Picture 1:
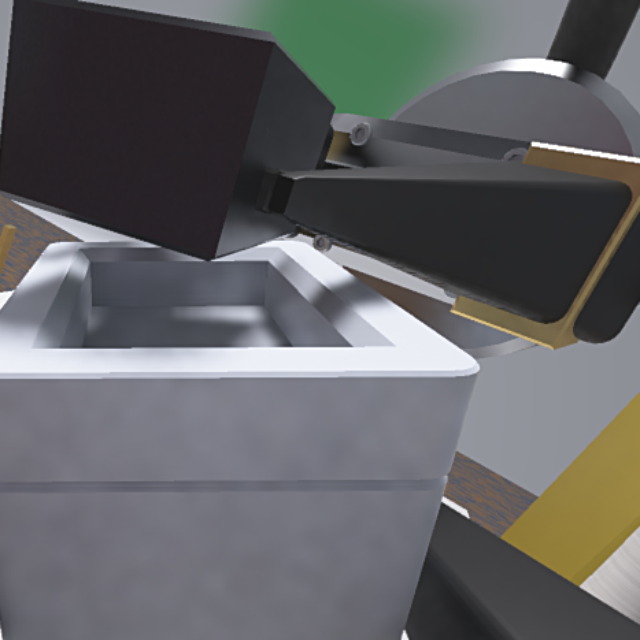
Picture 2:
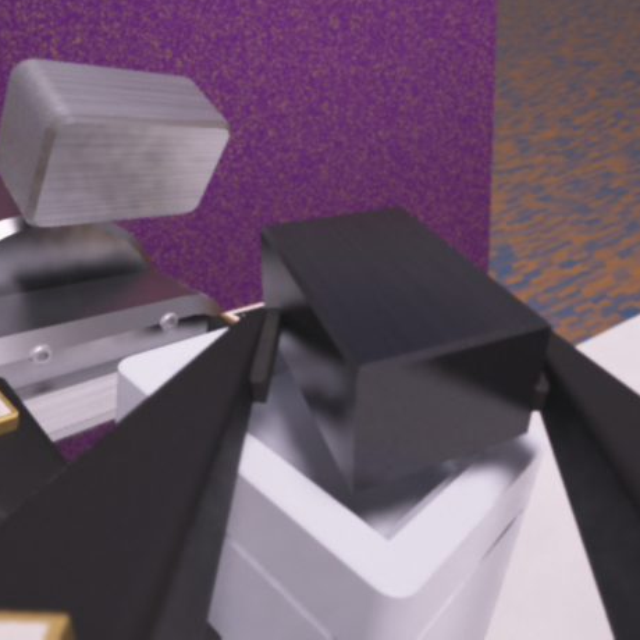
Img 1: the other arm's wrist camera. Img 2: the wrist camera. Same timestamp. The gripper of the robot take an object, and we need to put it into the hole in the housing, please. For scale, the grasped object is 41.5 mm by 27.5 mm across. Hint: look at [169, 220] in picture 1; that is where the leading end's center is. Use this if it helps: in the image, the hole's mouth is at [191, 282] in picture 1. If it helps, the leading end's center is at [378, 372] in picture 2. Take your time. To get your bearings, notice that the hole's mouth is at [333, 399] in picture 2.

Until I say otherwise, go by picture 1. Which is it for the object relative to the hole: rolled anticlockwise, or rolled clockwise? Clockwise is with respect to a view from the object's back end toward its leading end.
clockwise
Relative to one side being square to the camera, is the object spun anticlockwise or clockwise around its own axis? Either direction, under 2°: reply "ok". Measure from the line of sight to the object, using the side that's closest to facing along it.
clockwise
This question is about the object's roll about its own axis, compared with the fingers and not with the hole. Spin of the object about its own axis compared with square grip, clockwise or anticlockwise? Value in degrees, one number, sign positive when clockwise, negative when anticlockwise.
-24
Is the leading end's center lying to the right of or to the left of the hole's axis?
left
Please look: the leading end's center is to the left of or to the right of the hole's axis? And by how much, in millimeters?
left, 3.2 mm
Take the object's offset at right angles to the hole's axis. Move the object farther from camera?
No
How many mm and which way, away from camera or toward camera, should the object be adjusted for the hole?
5.8 mm toward the camera.
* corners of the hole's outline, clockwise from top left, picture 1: [89, 250], [269, 249], [368, 339], [53, 341]
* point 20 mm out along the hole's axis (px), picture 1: [197, 118]
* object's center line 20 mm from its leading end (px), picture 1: [207, 57]
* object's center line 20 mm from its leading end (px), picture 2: [385, 266]
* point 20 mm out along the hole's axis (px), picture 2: [353, 292]
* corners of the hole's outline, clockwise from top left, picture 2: [178, 368], [303, 325], [491, 430], [385, 523]
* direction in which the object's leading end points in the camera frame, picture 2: [-0.03, 0.90, 0.44]
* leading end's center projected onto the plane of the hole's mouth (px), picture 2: [370, 410]
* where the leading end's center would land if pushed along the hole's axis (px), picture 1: [168, 272]
